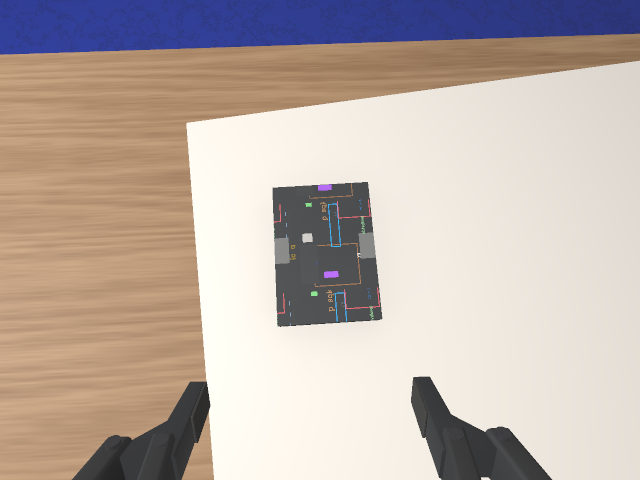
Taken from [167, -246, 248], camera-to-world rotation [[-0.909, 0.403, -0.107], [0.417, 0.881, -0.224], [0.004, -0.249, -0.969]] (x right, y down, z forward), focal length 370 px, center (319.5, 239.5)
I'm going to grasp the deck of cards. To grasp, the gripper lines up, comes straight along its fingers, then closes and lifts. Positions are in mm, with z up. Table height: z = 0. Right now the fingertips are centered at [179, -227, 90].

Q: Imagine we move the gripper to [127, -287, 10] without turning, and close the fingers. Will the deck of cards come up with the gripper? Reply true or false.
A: false

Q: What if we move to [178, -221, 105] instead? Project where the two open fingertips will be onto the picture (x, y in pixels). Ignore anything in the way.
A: [205, 415] and [431, 410]

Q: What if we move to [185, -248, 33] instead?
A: [215, 346] and [359, 343]

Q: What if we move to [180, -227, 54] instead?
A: [227, 383] and [391, 379]

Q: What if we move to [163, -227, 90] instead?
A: [244, 376] and [445, 372]

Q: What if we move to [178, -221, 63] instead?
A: [232, 396] and [405, 392]

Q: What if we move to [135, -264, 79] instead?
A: [277, 269] and [451, 265]

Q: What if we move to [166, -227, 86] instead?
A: [241, 378] and [436, 374]
